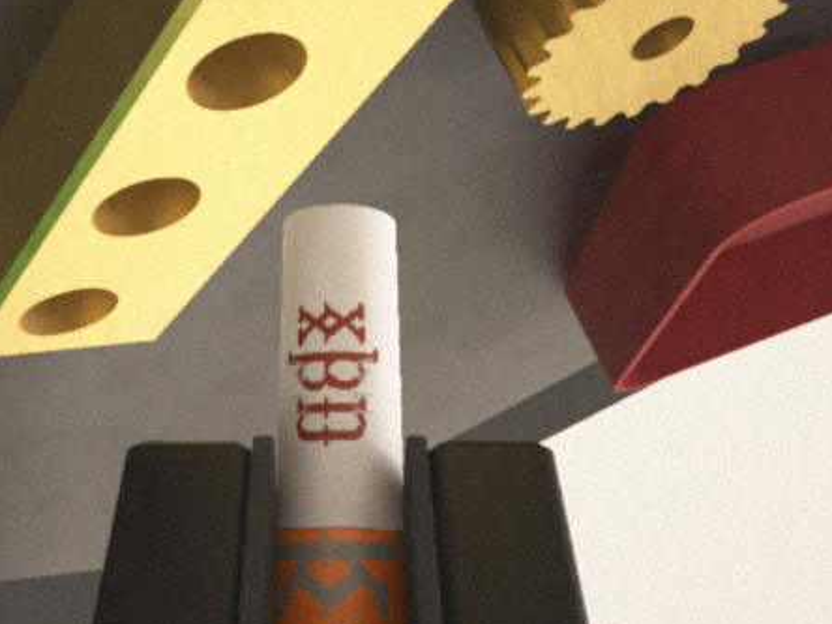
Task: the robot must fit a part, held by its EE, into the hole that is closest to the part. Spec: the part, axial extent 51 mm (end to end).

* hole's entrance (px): (247, 73)
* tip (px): (339, 221)
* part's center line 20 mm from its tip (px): (339, 382)
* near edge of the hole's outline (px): (233, 39)
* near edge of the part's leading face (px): (331, 202)
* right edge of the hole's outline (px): (307, 50)
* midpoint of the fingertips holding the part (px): (339, 486)
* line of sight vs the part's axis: 71°
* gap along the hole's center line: 21.9 mm
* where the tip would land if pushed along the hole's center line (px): (286, 87)
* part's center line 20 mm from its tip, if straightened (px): (396, 368)
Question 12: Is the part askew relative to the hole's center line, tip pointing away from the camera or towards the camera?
towards
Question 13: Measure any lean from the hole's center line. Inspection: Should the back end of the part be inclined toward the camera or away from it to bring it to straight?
The back end should be inclined 3° toward the camera.
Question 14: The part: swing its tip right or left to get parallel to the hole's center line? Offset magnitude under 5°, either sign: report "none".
left
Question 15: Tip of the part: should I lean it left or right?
Left.
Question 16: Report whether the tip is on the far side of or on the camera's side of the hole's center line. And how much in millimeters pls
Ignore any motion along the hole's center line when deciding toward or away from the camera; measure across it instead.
7.0 mm to the far side
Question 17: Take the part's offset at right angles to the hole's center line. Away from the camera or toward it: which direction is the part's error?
Away from the camera.
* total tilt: 20°
